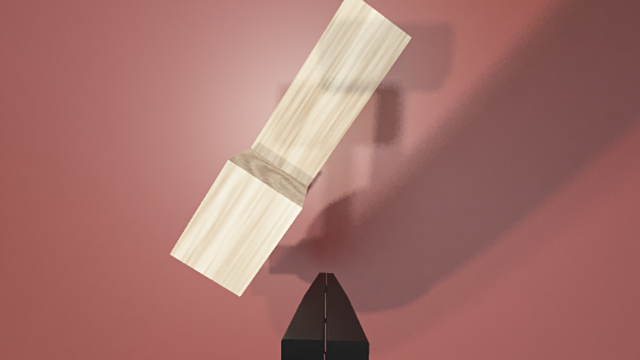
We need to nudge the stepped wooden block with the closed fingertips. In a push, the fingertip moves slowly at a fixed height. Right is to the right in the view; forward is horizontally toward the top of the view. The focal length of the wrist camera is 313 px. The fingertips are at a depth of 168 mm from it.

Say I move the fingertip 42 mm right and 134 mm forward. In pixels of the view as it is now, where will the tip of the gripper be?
(423, 5)

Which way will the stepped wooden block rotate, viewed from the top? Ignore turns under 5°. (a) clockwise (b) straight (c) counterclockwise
b

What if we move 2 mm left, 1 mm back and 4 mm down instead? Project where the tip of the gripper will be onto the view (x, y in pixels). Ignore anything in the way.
(322, 278)

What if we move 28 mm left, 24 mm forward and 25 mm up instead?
(262, 261)
